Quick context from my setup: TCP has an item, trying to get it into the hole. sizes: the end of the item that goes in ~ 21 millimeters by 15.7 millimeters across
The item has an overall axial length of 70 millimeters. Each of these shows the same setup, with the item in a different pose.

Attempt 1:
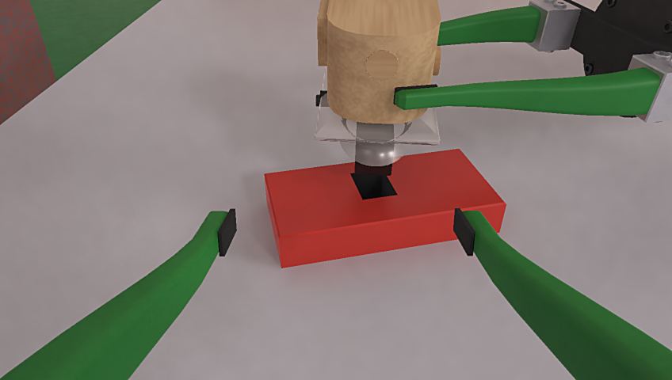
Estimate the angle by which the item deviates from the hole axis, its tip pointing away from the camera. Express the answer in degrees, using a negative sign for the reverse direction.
6
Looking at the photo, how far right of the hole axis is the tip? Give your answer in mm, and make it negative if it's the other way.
-1
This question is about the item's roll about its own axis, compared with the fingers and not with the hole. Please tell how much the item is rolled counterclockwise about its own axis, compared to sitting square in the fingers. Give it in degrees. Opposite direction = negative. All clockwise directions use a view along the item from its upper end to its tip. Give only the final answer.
-17
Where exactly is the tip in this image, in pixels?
(372, 160)
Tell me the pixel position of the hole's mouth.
(373, 183)
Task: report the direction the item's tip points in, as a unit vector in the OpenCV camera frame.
[0.00, 0.74, 0.67]

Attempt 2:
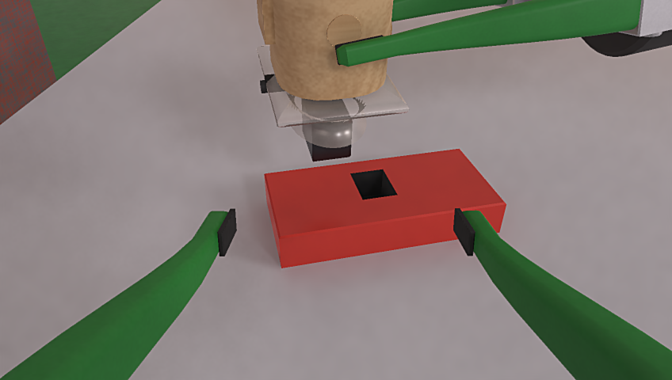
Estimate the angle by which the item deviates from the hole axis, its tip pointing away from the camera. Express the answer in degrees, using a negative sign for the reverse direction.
6
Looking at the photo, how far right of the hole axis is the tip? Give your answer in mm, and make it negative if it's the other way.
-21
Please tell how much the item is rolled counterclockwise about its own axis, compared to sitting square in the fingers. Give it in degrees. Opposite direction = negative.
1
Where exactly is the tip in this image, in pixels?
(325, 144)
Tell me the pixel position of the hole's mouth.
(373, 183)
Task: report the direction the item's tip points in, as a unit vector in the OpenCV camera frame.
[-0.02, 0.75, 0.66]

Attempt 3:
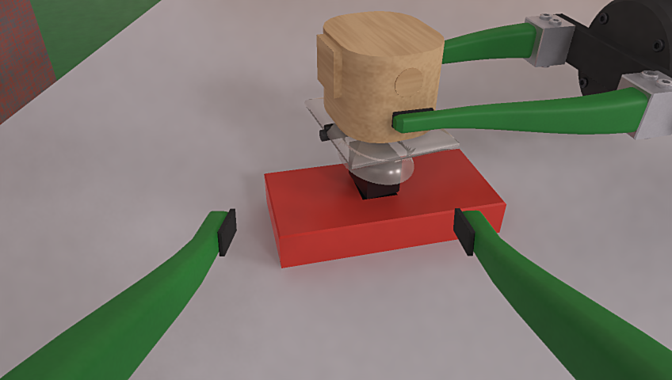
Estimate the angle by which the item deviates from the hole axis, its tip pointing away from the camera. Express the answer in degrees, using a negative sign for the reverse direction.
1
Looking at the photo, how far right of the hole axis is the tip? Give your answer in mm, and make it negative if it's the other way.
0
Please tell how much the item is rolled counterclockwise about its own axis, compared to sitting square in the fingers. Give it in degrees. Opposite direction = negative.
7
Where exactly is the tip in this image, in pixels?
(373, 183)
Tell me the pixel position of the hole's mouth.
(373, 183)
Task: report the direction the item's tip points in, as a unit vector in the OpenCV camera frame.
[0.00, 0.80, 0.60]

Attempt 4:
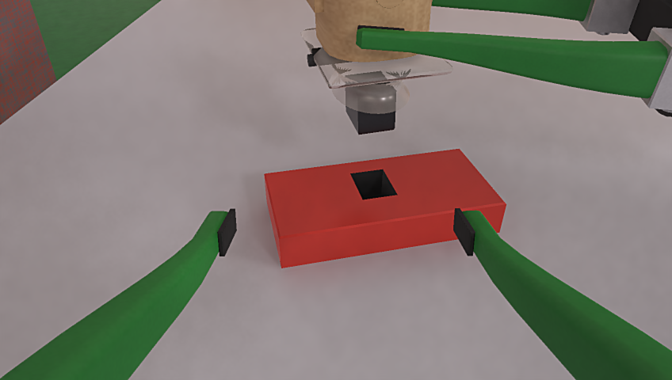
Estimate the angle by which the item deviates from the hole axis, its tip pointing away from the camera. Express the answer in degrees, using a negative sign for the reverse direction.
0
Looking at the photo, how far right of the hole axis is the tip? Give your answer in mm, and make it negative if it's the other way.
-3
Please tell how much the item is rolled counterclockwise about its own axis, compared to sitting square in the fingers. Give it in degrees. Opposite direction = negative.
20
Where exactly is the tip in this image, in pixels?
(369, 121)
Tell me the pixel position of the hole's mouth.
(373, 183)
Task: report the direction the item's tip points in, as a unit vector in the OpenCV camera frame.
[0.03, 0.81, 0.59]

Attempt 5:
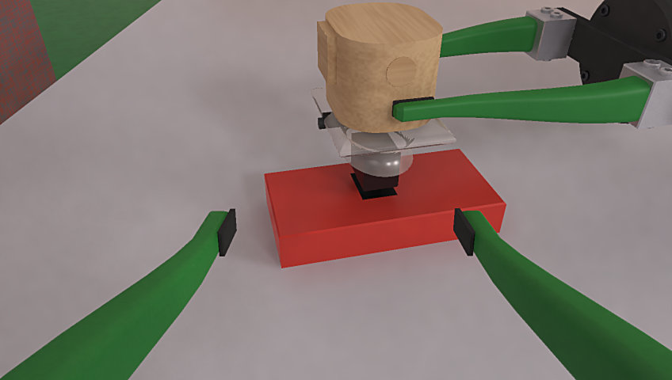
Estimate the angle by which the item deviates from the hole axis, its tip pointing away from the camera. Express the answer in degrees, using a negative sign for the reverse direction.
0
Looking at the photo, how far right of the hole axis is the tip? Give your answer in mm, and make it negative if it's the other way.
0
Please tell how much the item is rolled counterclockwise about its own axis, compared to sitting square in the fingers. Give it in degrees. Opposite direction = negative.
0
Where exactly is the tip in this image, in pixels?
(373, 176)
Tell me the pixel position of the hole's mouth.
(373, 183)
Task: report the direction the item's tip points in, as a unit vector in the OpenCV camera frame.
[0.00, 0.81, 0.59]

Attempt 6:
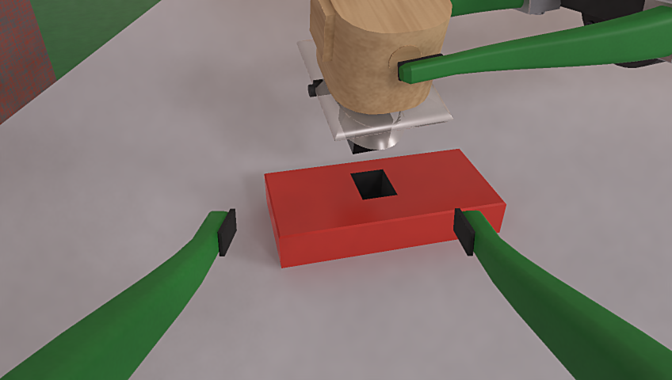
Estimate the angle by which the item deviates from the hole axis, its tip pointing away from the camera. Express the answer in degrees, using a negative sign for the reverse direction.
17
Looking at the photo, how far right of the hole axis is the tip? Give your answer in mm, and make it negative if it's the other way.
-6
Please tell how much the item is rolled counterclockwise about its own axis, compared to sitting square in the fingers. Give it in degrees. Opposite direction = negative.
0
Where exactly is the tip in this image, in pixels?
(362, 134)
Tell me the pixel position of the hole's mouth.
(373, 183)
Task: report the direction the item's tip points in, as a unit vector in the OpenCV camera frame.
[-0.06, 0.60, 0.80]

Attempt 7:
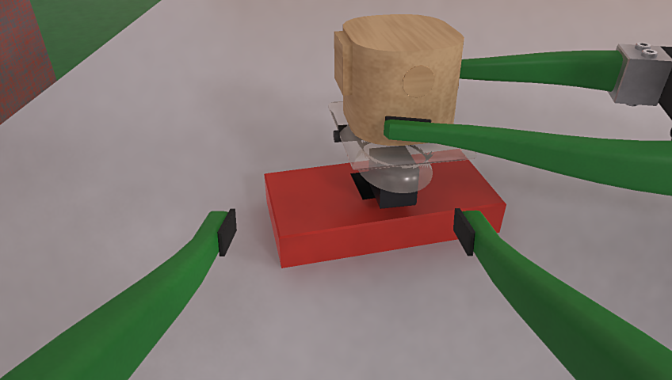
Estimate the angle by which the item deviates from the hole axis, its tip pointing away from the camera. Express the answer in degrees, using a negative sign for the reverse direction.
-3
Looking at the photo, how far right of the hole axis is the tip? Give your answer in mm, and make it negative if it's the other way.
8
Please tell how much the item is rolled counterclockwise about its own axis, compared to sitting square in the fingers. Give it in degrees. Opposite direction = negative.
19
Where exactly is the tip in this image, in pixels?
(391, 194)
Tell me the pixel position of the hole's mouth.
(373, 183)
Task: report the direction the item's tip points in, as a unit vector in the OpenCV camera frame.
[0.01, 0.84, 0.54]

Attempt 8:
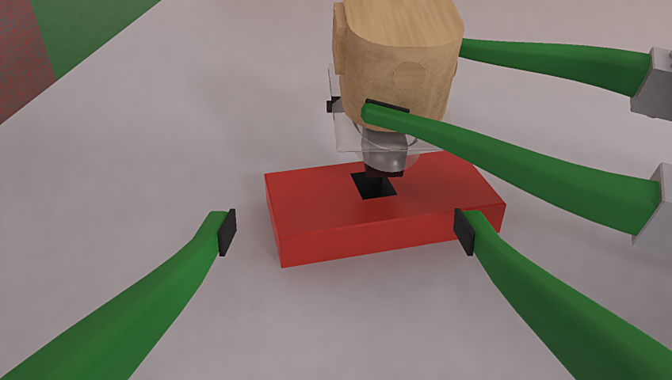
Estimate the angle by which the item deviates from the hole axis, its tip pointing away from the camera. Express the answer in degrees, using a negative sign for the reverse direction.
10
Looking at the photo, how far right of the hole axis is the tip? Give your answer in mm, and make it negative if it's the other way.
3
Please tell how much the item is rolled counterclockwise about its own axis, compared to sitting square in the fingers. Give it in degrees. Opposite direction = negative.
26
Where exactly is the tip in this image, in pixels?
(381, 161)
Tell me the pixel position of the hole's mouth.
(373, 183)
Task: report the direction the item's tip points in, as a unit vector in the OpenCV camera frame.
[-0.04, 0.70, 0.72]
